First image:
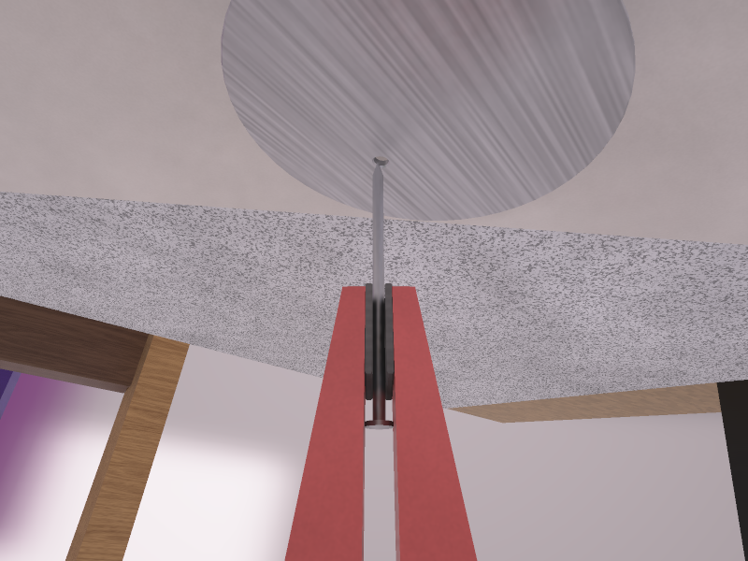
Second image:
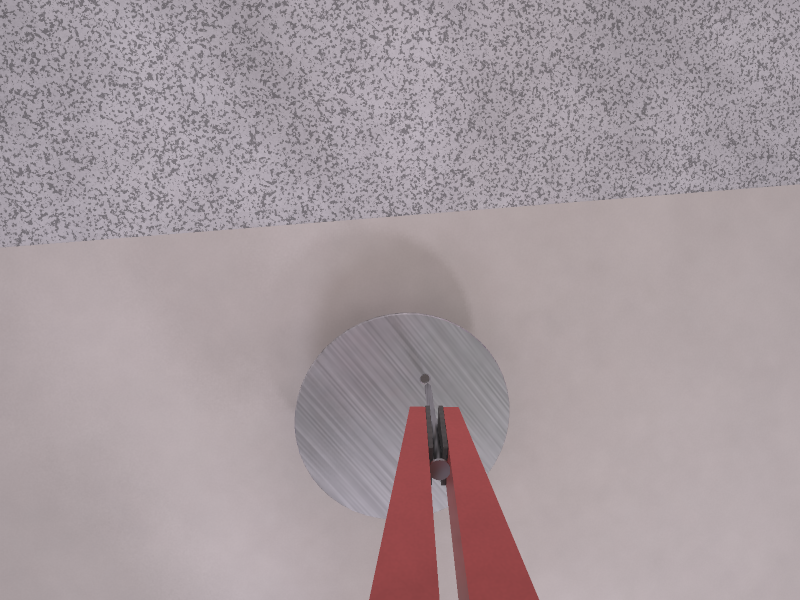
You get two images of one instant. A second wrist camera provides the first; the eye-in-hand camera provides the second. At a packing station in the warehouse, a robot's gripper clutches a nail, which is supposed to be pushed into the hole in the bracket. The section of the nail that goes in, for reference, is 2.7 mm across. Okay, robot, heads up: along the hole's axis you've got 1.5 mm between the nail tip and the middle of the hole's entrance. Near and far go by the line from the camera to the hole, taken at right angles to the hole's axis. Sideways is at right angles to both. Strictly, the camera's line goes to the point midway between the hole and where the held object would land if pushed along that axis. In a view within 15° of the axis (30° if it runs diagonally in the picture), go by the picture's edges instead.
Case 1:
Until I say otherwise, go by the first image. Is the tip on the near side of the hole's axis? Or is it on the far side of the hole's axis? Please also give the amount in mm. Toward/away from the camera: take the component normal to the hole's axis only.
1.3 mm to the near side

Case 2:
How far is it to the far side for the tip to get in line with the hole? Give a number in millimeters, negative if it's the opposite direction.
1.3

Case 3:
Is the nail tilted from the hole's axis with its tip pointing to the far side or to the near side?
far side

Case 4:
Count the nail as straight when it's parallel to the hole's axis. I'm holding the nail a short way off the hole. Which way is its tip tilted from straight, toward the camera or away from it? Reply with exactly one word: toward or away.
away

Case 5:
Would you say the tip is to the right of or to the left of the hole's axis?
left

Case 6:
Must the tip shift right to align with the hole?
yes

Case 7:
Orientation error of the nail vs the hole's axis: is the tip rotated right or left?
left

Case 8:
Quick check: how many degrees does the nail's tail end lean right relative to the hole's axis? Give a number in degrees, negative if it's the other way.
7.8
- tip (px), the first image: (377, 163)
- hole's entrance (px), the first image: (380, 162)
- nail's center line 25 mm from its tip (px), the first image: (378, 245)
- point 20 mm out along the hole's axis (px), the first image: (370, 226)
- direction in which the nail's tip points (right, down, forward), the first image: [0.00, -0.90, 0.43]
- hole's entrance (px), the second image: (425, 379)
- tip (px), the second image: (427, 383)
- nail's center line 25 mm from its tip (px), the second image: (430, 408)
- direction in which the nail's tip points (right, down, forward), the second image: [0.00, -0.19, 0.98]
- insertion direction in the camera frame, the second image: [-0.13, -0.16, 0.98]
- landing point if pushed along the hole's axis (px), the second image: (426, 382)
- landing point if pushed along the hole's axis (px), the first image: (378, 158)

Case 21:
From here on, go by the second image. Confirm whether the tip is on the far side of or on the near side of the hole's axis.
far side

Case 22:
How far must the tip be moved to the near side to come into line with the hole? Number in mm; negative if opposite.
1.5

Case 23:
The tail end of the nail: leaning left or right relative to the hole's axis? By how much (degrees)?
7.7 degrees left

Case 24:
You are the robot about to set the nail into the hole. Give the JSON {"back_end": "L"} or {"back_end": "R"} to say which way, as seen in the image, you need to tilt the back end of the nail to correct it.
{"back_end": "R"}
